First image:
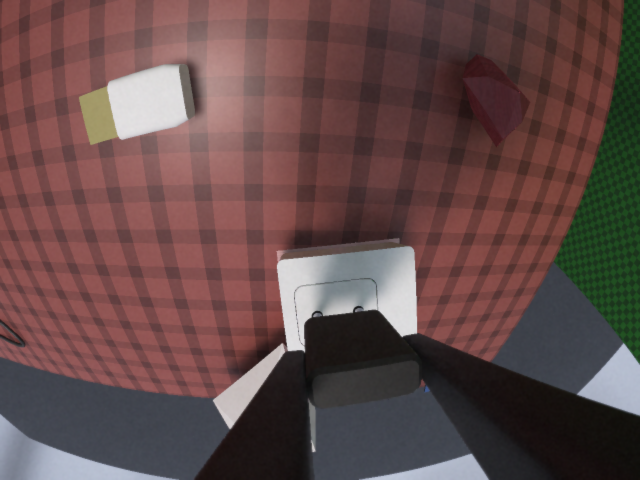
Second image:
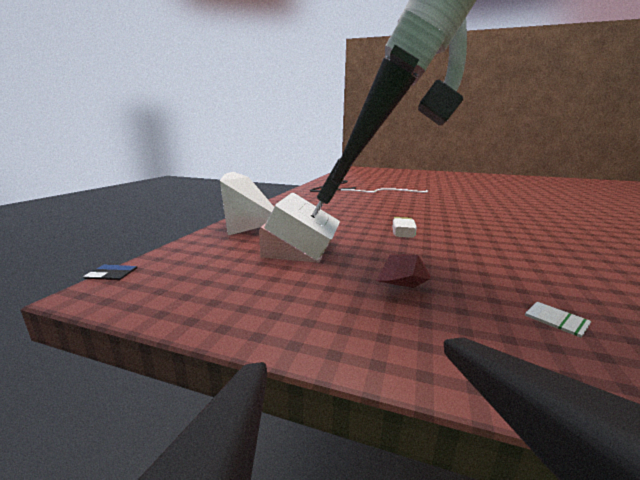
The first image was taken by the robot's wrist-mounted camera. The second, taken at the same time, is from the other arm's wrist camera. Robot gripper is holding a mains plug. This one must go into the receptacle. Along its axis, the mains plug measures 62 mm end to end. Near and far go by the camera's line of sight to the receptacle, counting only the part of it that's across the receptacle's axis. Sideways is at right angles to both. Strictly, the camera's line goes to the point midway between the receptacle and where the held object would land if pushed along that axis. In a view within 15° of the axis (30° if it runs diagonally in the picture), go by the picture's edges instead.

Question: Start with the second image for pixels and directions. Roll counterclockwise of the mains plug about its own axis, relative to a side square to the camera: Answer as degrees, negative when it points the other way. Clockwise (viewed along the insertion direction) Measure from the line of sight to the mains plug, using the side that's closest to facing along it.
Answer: -2

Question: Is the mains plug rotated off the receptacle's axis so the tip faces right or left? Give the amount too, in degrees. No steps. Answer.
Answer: 0°

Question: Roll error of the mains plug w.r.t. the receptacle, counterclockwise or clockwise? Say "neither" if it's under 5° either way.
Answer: neither

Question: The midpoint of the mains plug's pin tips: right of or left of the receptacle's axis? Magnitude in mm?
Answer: right, 0.1 mm
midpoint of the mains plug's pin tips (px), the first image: [338, 314]
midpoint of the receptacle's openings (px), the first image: [337, 313]
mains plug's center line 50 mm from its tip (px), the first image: [359, 365]
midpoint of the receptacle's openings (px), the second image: [314, 214]
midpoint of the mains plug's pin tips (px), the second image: [315, 213]
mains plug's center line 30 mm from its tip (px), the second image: [329, 188]
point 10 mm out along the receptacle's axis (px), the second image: [319, 206]
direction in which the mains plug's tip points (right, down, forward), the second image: [-0.49, 0.79, 0.38]
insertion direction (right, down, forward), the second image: [-0.49, 0.79, 0.38]
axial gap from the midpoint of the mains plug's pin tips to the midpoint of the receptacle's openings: 1.6 mm
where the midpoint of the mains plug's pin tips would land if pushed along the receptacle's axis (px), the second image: [314, 214]
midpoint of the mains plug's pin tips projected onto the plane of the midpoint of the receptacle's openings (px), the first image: [338, 313]
